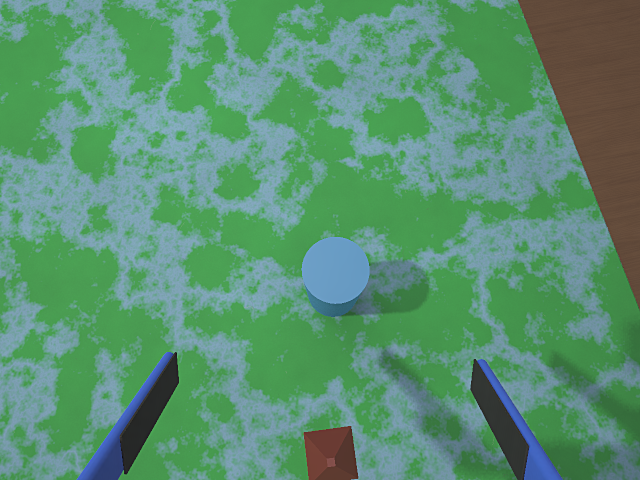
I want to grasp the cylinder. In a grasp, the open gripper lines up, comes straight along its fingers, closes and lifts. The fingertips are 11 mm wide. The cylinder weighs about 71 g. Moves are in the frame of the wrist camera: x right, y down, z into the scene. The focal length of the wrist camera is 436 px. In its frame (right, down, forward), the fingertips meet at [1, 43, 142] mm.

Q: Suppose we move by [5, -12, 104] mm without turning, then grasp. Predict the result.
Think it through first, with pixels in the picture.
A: Open fingertips: [246, 292] and [416, 296]
Their height above the table: 57 mm
Way in: clear.
The fingers overlap it by 26 mm from their tips.
Width at the pads: 32 mm
Once gripped, the pads press on it about 15° from head-on.
Weight: about 71 g
Center of mass: [333, 282]
The pads can hold that.
Answer: It's held firmly, and lifts cleanly.

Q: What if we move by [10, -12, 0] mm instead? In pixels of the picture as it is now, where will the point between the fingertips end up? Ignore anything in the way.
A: [353, 333]

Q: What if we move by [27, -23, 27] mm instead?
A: [393, 290]
